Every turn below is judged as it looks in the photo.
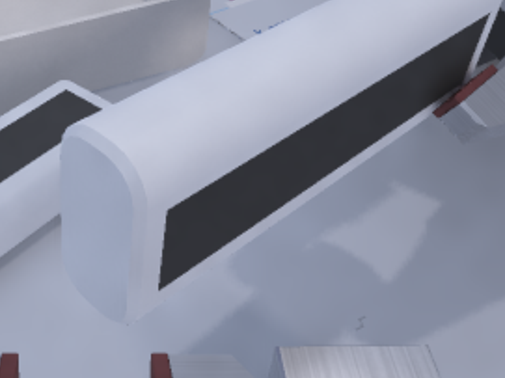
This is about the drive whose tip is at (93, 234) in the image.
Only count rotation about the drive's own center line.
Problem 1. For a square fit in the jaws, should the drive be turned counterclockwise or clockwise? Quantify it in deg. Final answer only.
clockwise, 28°
